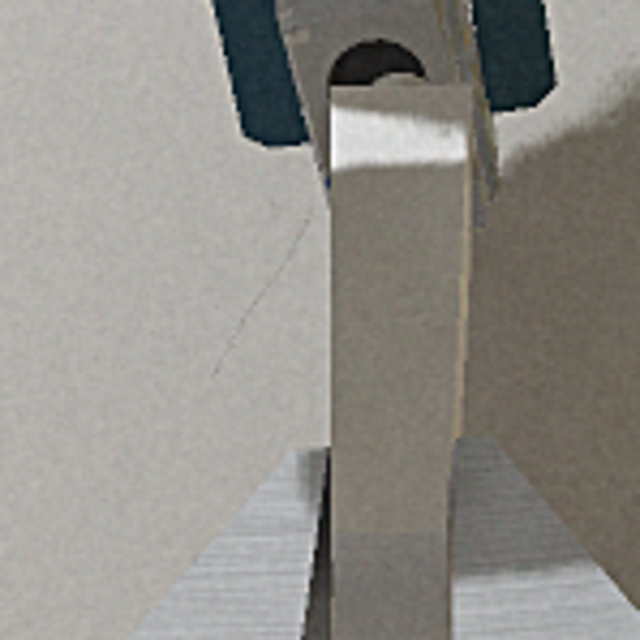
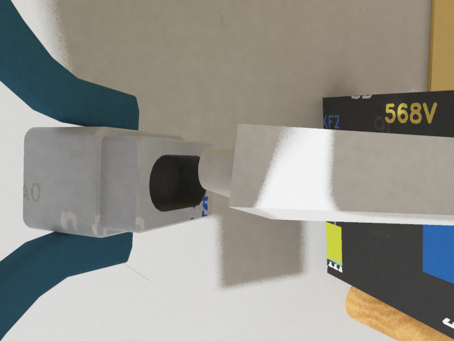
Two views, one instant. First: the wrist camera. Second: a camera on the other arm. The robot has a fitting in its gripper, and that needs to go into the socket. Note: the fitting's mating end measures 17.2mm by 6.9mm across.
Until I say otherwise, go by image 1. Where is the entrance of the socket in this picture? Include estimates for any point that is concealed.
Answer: [389, 132]
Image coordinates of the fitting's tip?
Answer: [402, 153]
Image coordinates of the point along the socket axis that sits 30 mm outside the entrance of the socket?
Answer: [383, 283]
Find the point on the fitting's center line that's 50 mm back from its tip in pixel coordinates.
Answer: [393, 470]
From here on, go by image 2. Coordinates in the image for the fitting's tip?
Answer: [221, 174]
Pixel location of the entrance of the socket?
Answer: [181, 182]
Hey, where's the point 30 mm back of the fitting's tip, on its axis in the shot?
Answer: [412, 184]
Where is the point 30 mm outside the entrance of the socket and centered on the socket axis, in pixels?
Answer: [350, 191]
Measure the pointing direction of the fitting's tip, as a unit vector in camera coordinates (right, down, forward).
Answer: [-0.90, -0.04, 0.43]
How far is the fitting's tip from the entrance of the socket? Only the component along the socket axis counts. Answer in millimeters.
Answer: 8.6 mm
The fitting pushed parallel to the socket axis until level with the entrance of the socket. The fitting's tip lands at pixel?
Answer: [177, 172]
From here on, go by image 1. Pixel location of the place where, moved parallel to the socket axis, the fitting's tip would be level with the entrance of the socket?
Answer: [402, 115]
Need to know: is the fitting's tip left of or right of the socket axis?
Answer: right
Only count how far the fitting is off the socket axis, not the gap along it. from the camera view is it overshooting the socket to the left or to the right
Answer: to the right
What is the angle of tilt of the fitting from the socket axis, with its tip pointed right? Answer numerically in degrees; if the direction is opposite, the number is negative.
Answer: 0
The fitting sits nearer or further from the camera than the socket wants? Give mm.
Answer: Nearer, 1.9 mm.
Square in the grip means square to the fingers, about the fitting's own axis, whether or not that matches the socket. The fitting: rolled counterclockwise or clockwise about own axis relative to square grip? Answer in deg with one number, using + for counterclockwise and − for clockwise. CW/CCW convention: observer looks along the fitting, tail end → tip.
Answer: -5
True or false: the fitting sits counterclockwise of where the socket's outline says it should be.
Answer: False.
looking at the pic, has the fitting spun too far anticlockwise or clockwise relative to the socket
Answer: clockwise
